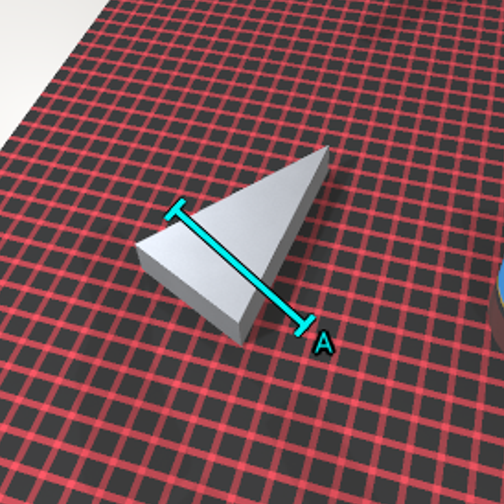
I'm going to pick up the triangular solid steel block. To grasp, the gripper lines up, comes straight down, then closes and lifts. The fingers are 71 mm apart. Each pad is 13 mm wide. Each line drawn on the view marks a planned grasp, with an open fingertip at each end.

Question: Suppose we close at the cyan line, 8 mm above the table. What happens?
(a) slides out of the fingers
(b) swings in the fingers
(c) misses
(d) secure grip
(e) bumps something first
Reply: d
